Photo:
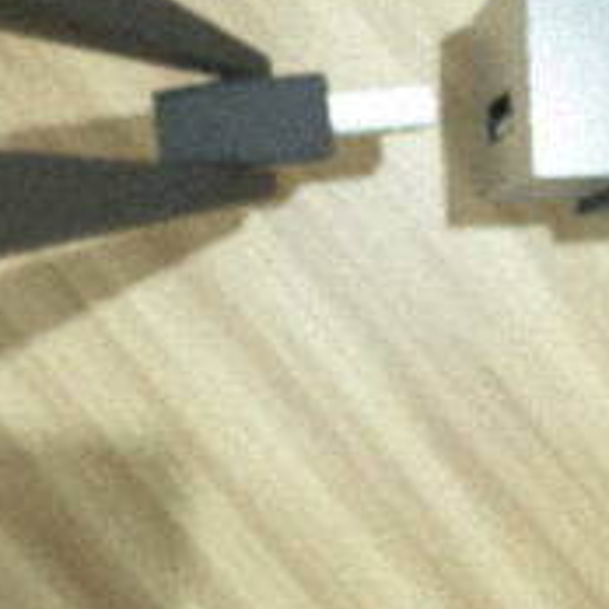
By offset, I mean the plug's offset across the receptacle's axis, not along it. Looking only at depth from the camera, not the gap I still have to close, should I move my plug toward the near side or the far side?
Toward the far side.
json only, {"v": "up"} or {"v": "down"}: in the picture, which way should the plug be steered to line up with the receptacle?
{"v": "down"}
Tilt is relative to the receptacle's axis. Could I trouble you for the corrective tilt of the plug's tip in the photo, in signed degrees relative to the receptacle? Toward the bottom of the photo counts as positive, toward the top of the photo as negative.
+4°
